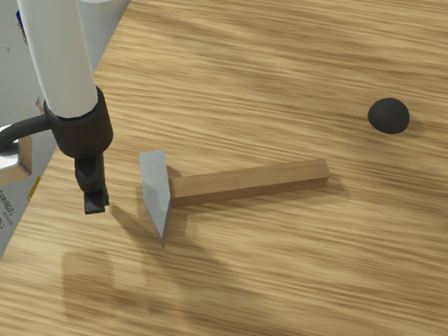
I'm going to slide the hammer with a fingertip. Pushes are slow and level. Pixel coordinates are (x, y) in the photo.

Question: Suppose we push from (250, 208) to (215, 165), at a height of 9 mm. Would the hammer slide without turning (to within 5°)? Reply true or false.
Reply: false
